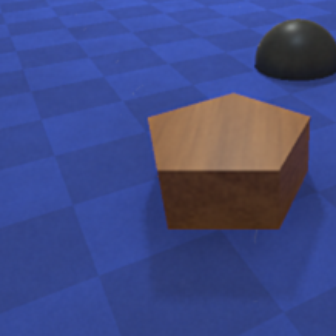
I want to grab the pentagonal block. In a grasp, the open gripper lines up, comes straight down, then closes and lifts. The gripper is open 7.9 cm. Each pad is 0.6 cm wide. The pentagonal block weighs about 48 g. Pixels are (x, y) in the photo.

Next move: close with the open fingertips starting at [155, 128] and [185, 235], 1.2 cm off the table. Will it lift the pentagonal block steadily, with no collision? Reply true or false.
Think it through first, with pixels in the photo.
Way in: clear.
The fingers overlap it by 1.5 cm from their tips.
Width at the pads: 4.6 cm
Once gripped, the pads press on it about 20° from head-on.
Weight: about 48 g
Center of mass: [228, 158], 2.5 cm horizontally from the middle of where it's gripped
The pads can hold that.
Answer: true
